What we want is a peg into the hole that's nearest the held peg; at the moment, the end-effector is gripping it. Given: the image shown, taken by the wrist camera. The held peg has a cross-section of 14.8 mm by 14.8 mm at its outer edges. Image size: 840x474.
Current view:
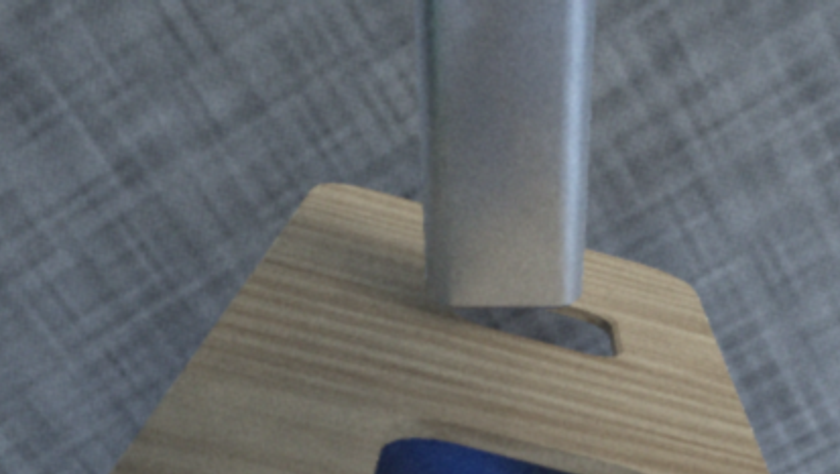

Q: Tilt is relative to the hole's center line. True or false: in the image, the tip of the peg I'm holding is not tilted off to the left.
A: True

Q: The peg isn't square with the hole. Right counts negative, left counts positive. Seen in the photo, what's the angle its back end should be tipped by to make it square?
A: -13°

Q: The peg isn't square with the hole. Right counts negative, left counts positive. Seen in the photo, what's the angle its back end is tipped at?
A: 13°

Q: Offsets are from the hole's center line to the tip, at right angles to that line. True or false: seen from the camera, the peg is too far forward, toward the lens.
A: True

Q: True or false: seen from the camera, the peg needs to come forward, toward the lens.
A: False

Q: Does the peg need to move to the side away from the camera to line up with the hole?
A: Yes

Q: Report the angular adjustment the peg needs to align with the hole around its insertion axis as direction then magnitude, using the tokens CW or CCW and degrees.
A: CW 3

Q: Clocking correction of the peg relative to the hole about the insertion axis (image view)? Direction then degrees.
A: CW 3 deg

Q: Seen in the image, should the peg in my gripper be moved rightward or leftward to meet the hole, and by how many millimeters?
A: Rightward, 4 mm

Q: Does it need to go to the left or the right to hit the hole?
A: right

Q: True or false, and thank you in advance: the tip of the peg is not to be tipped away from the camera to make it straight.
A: True

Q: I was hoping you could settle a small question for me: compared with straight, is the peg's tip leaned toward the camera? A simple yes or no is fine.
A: No

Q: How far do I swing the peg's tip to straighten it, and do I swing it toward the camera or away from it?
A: 18°, toward the camera
